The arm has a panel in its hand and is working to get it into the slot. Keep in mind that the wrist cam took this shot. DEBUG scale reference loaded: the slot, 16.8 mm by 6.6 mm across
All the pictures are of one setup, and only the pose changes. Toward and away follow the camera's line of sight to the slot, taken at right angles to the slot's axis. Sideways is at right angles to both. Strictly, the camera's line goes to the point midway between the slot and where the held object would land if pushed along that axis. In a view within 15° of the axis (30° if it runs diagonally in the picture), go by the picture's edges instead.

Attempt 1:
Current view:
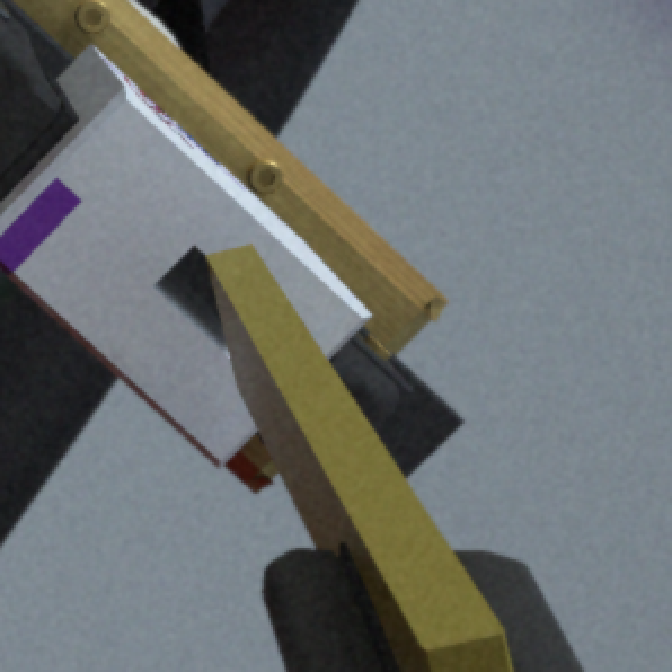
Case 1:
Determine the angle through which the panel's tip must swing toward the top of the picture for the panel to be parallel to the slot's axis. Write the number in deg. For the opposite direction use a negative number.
-2
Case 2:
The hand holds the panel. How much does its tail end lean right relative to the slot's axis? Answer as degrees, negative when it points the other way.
-1
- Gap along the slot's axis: 7.4 mm

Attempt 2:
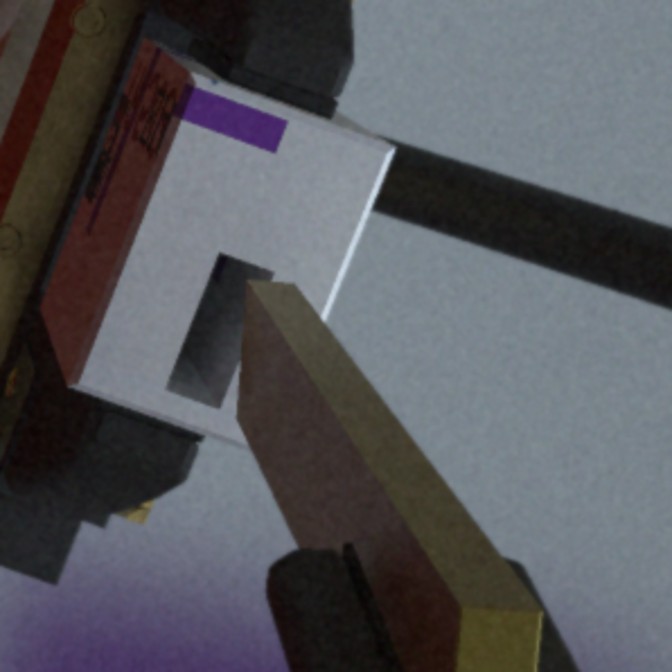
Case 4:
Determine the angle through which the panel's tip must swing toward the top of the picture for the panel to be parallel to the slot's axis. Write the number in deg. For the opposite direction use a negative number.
0
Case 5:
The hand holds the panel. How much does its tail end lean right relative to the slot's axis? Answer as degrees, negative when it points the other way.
-3
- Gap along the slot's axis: 8.3 mm

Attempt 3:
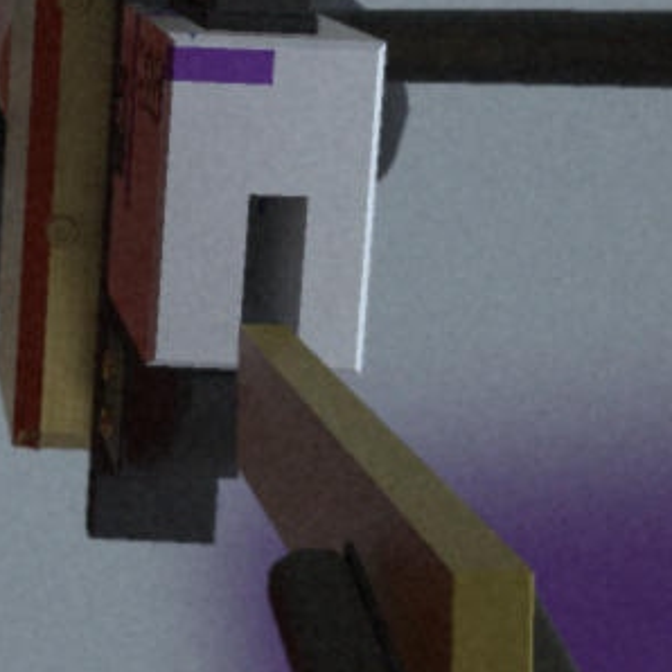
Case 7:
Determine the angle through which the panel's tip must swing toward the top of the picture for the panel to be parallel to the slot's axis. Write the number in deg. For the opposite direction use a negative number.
5
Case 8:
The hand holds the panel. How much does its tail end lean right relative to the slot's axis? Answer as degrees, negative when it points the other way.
-2
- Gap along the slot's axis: 11.0 mm

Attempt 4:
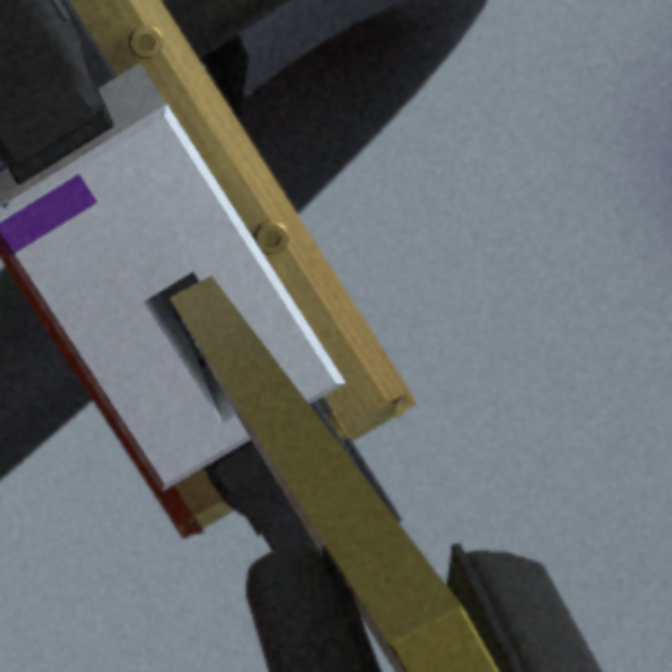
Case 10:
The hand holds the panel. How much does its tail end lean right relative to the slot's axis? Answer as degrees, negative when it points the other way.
3
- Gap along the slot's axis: 11.2 mm
